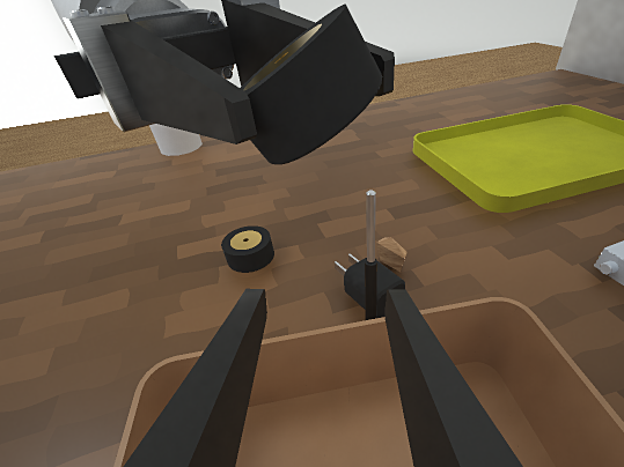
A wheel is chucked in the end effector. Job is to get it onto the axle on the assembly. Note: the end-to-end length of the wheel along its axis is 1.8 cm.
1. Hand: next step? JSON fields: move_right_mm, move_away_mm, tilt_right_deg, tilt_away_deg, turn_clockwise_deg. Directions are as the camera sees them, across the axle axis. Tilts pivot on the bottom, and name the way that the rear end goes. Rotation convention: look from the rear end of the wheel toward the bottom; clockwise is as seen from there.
{"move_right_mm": 15.0, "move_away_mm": 25.8, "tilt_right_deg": 29, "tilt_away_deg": 1, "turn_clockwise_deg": 0}
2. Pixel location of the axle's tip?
(371, 191)
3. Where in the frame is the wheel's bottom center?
(322, 119)
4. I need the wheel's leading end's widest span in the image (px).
142
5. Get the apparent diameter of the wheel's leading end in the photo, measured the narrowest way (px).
37
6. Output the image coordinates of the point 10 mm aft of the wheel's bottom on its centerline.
(300, 87)
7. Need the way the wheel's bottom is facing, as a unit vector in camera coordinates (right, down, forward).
[0.55, 0.62, 0.55]
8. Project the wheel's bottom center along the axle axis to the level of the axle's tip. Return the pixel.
(332, 230)
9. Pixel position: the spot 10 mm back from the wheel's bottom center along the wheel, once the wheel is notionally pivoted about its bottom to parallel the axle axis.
(318, 80)
